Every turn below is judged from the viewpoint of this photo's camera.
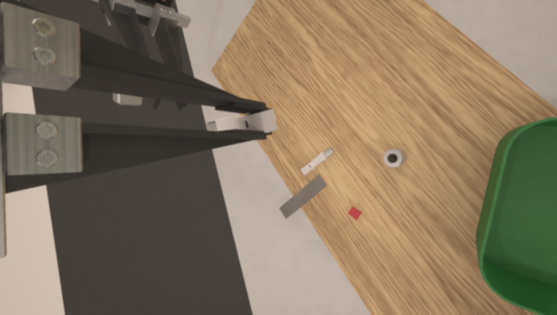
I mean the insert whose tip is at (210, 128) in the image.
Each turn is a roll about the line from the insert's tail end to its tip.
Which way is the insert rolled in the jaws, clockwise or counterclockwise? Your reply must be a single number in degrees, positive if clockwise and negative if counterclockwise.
-17
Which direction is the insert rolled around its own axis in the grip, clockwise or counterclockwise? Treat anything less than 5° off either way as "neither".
counterclockwise
